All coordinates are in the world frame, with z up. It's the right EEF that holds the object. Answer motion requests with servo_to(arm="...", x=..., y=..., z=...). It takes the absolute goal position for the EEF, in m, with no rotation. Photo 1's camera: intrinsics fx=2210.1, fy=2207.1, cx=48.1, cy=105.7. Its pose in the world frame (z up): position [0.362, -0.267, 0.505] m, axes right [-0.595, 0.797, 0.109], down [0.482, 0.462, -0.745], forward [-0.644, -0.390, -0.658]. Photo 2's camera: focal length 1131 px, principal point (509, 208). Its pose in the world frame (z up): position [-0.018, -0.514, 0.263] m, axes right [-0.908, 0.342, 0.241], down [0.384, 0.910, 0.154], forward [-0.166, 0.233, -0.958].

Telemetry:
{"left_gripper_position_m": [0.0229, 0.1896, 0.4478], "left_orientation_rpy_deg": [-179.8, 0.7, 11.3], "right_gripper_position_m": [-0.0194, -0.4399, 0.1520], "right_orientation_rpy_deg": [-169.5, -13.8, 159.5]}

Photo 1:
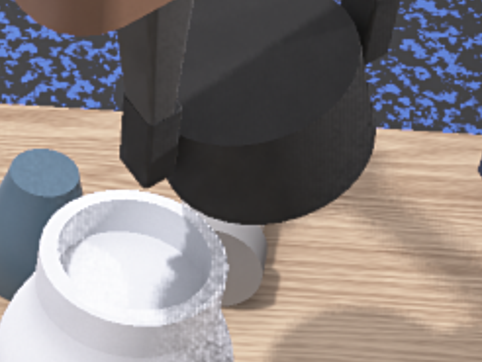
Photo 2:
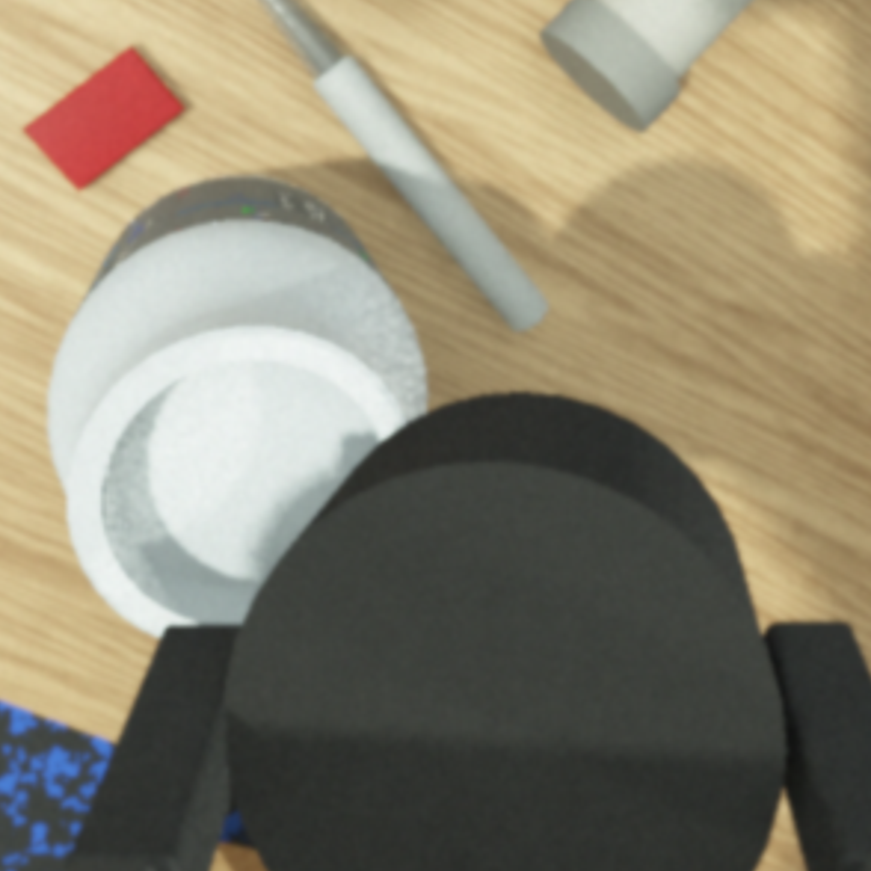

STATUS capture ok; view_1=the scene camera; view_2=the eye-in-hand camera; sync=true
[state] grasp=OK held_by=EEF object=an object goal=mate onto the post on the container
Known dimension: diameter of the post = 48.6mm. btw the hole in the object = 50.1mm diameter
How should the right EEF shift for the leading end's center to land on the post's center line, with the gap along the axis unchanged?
servo_to(arm="right", x=0.0088, y=-0.4562, z=0.1520)
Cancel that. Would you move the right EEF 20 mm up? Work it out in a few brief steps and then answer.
Now at [-0.0194, -0.4399, 0.1520]
Move by [0.0000, 0.0000, 0.0200]
x: -0.0194 + 0.0000 = -0.0194
y: -0.4399 + 0.0000 = -0.4399
z: 0.1520 + 0.0200 = 0.1720
=> servo_to(arm="right", x=-0.0194, y=-0.4399, z=0.1720)
